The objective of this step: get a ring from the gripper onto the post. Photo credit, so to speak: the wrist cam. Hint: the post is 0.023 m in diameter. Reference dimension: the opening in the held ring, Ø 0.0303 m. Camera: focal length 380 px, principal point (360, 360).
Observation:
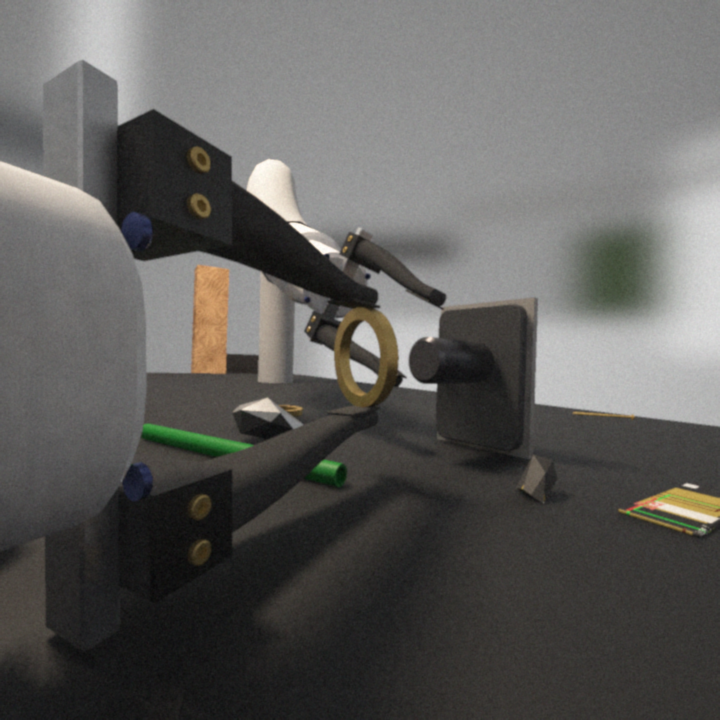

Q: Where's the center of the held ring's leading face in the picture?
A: (368, 357)
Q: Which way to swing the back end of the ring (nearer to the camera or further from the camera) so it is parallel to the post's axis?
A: Nearer
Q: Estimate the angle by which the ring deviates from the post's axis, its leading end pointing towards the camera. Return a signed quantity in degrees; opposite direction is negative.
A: 8
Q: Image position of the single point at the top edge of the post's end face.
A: (424, 340)
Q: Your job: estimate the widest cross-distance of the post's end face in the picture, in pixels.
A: 39
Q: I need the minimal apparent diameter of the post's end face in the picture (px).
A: 31
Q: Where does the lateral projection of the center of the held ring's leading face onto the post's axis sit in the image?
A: (363, 357)
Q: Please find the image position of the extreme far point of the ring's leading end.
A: (344, 355)
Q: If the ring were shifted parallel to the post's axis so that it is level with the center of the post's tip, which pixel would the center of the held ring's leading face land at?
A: (429, 359)
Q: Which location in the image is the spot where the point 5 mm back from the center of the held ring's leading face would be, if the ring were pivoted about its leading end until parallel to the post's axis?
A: (359, 356)
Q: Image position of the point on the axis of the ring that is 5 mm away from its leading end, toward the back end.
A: (358, 357)
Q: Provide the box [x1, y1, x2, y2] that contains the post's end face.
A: [408, 340, 439, 380]
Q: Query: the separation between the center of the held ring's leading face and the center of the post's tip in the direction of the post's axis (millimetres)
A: 39
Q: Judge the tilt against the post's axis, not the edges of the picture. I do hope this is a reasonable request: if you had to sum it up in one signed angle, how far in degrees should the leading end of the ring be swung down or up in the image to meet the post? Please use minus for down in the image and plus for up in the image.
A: -3°
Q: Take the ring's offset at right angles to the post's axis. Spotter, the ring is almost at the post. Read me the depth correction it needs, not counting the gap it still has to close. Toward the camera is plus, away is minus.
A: -3 mm
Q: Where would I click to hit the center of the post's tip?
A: (423, 360)
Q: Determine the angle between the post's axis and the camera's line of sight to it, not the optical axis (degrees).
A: 40
